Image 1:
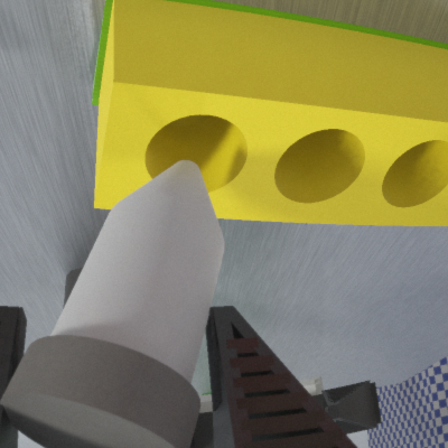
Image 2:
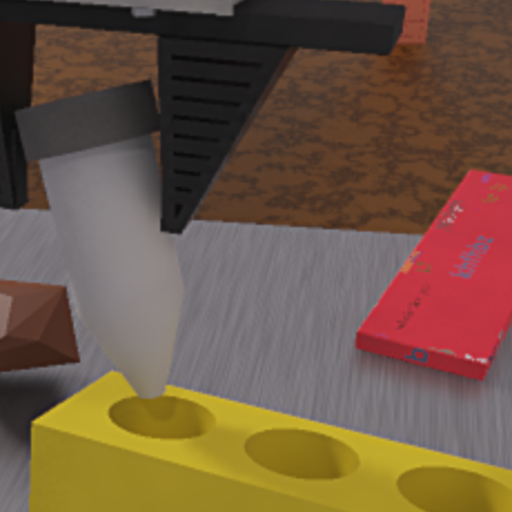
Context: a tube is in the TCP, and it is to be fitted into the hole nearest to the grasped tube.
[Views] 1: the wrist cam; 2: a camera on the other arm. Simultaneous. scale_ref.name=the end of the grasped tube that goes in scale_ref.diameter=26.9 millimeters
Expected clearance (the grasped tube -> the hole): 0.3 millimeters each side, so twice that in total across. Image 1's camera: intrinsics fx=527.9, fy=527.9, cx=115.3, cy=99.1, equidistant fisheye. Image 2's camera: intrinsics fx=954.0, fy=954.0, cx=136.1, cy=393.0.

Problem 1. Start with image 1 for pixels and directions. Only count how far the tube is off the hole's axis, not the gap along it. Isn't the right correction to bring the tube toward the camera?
No
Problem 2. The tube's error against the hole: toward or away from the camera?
Toward
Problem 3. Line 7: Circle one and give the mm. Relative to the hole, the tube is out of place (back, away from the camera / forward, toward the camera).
Forward, toward the camera, 0.8 mm
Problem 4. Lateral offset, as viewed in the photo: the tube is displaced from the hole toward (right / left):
Left
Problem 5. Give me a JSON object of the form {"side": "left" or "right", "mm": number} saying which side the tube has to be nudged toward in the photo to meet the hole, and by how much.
{"side": "right", "mm": 3.0}
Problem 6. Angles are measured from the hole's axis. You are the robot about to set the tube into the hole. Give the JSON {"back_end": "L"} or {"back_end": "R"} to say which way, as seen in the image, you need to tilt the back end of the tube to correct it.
{"back_end": "R"}
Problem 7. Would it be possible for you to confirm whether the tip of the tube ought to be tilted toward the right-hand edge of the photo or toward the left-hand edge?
It ought to be tilted toward the left-hand edge.
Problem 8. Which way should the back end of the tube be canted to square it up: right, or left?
It should be canted right.
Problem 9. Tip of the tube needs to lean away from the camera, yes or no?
No
